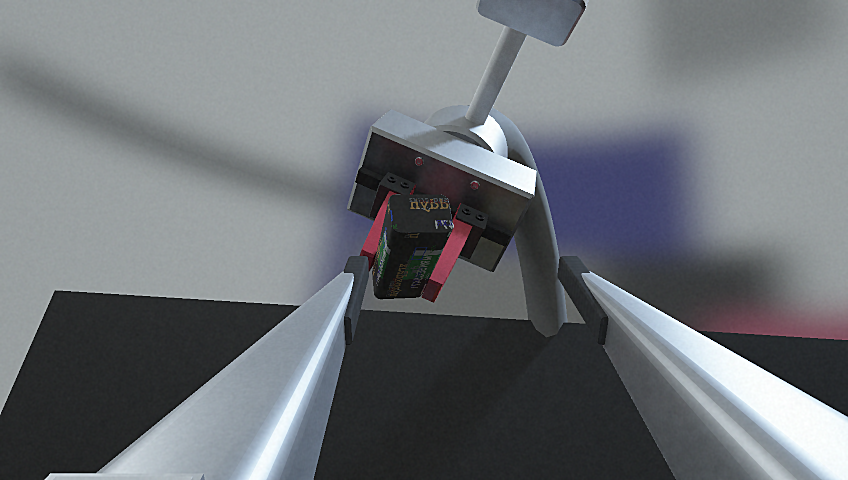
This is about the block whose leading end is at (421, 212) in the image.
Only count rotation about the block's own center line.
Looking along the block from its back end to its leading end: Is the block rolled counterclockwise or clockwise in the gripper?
clockwise

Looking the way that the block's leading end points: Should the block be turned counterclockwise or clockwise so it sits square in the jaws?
counterclockwise

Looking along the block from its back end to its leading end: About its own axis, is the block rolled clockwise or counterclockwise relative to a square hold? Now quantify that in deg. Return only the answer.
clockwise, 28°
